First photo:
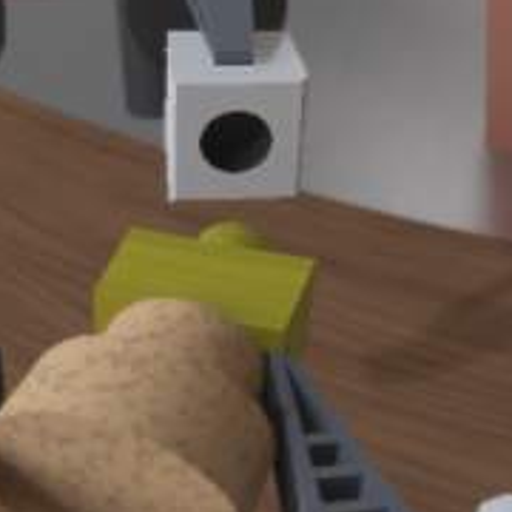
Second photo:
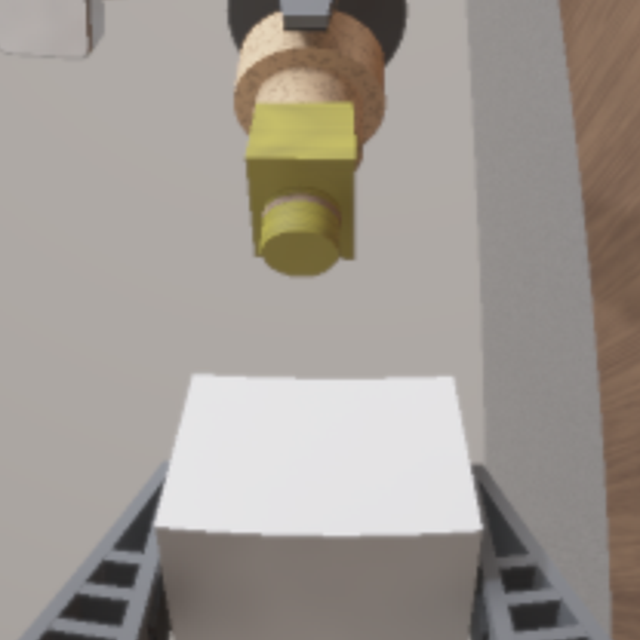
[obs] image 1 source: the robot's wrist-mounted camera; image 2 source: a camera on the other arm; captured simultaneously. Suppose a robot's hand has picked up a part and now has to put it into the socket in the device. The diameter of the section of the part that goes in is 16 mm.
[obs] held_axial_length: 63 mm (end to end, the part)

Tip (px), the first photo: (238, 255)
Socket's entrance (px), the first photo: (236, 142)
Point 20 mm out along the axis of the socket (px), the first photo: (244, 182)
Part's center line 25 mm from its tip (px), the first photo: (196, 337)
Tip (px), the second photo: (299, 254)
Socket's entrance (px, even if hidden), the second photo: (322, 455)
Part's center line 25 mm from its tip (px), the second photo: (305, 170)
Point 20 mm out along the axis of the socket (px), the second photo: (324, 380)
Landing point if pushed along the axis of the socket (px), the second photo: (284, 430)
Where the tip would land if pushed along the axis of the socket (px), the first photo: (215, 123)

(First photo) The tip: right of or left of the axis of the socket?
Left

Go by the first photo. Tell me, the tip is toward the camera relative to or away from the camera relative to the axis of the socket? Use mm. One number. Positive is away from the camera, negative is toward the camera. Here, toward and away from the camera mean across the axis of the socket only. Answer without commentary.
-6.3

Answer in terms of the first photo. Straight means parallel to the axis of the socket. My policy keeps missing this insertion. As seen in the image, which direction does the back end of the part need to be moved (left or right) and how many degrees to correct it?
Right, 21 degrees
